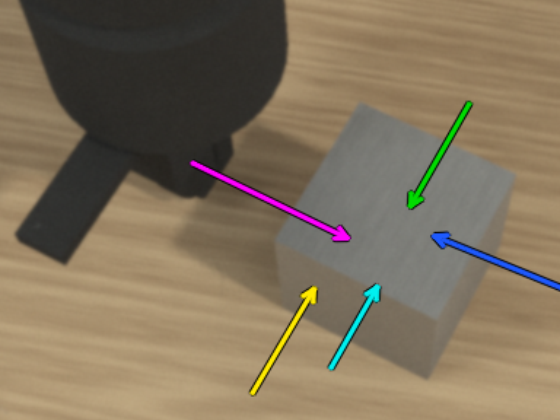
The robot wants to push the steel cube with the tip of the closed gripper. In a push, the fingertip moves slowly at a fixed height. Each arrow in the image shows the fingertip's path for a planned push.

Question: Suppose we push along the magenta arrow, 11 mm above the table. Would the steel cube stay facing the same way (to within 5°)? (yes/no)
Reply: yes
